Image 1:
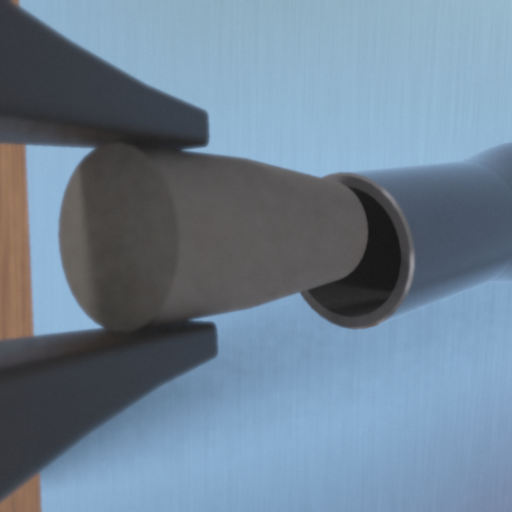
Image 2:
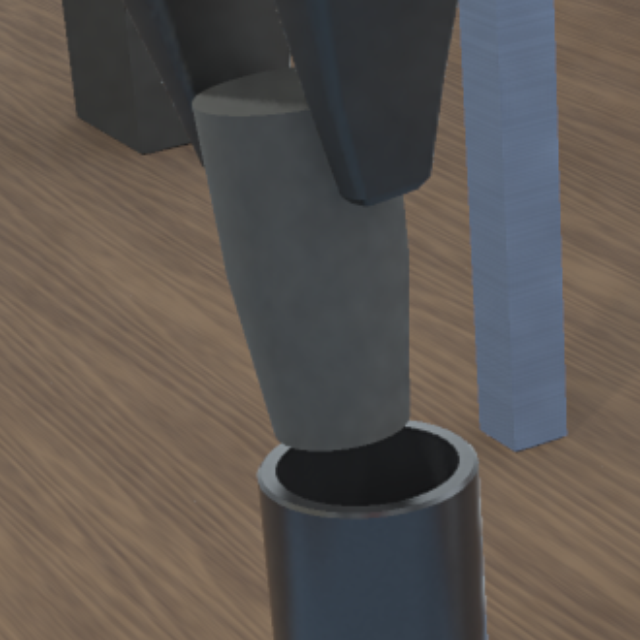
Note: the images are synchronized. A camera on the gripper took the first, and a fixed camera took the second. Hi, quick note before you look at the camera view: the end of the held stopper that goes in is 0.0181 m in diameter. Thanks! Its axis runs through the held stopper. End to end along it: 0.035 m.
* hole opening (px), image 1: (344, 252)
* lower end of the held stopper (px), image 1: (326, 230)
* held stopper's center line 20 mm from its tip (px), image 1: (219, 234)
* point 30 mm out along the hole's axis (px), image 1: (184, 289)
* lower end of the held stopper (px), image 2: (342, 424)
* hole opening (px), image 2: (367, 463)
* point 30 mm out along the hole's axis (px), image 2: (346, 179)
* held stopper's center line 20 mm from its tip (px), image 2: (313, 234)
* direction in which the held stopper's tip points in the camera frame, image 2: [0.13, 0.91, 0.40]
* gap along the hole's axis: 3.4 mm
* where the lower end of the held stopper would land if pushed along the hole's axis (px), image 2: (344, 454)
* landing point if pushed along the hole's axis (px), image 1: (341, 228)

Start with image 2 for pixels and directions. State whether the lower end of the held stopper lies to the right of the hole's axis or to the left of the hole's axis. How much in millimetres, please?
2.2 mm left

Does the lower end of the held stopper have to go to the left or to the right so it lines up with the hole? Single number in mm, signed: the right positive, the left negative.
2.2

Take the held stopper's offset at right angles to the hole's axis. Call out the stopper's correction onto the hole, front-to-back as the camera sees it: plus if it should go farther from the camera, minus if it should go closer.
-2.6 mm

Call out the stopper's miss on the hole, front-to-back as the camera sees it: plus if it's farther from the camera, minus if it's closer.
+2.6 mm
